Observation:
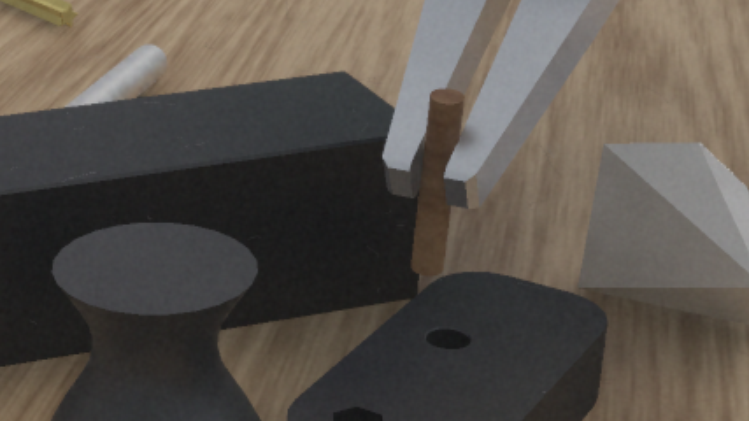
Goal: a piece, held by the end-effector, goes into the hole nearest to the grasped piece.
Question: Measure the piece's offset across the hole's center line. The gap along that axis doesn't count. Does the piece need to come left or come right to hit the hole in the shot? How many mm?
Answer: Right, 4.2 mm
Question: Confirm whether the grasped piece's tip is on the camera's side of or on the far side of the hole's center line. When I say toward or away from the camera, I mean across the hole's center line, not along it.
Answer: Camera's side
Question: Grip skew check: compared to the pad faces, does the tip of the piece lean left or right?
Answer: Left
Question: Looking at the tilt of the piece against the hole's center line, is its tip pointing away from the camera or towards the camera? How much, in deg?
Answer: Away, 7.0°
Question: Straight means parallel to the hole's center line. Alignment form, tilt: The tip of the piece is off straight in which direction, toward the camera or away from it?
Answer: The tip is off straight by 7.0° away from the camera.
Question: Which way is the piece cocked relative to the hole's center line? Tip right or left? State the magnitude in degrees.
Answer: Left, 2.0°
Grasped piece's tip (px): x=427, y=267
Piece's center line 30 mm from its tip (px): x=446, y=103
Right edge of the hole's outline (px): x=470, y=339
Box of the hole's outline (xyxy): [426, 327, 470, 348]
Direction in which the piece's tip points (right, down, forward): [0.03, 0.84, 0.53]
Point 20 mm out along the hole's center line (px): x=457, y=229
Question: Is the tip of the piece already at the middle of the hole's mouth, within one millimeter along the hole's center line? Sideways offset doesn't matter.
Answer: No
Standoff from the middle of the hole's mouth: 14.7 mm
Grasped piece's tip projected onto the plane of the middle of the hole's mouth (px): x=421, y=346
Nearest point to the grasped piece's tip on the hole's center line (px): x=454, y=259
